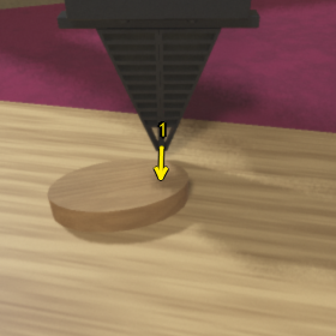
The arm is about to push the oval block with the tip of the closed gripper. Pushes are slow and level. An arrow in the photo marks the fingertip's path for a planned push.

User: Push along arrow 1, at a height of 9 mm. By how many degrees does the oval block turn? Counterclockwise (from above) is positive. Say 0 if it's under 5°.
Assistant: -15
